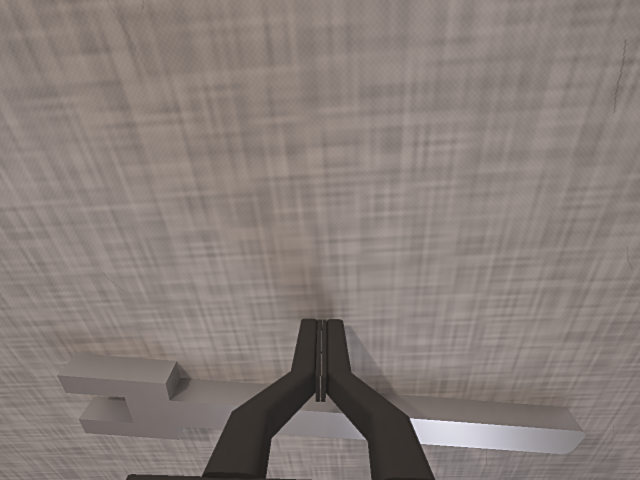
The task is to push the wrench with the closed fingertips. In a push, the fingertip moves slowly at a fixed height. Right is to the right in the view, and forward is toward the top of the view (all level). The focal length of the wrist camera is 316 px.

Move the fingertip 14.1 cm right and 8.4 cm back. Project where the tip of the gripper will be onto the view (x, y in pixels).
(572, 443)

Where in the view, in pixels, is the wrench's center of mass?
(307, 411)

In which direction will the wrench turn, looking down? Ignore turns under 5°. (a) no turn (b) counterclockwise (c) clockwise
c

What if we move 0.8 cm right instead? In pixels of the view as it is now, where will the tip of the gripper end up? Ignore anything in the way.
(339, 331)

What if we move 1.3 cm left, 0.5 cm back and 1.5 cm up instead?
(289, 367)
